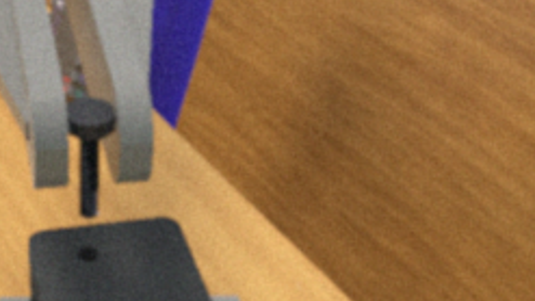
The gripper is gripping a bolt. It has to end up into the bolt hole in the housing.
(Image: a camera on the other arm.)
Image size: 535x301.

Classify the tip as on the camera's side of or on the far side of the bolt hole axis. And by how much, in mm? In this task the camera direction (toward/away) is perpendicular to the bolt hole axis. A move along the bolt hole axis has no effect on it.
0.0 mm
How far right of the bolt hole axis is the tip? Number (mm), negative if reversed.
0.0
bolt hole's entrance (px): (88, 253)
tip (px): (88, 213)
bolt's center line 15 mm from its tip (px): (89, 126)
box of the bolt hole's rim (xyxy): [76, 246, 99, 261]
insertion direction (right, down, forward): [-0.05, 0.78, 0.62]
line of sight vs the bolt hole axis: 49°
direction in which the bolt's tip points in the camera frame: [-0.05, 0.78, 0.62]
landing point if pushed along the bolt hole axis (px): (88, 253)
